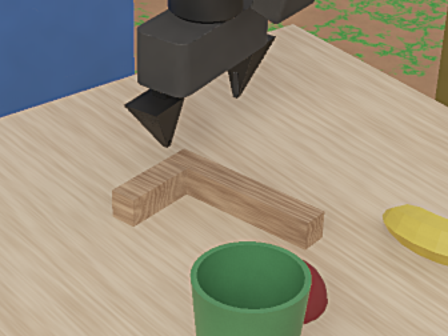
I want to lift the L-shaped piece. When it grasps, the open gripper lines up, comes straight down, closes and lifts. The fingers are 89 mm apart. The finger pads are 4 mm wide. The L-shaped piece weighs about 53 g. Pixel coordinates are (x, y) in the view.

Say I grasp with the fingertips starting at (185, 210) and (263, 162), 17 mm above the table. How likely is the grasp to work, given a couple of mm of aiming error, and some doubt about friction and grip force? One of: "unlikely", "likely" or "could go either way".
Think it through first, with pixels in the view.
Way in: clear.
The fingers overlap it by 6 mm from their tips.
Width at the pads: 20 mm
Once gripped, the pads press on it head-on.
Weight: about 53 g
Center of mass: (214, 195), 13 mm horizontally from the middle of where it's gripped
The pads can hold that.
Answer: likely
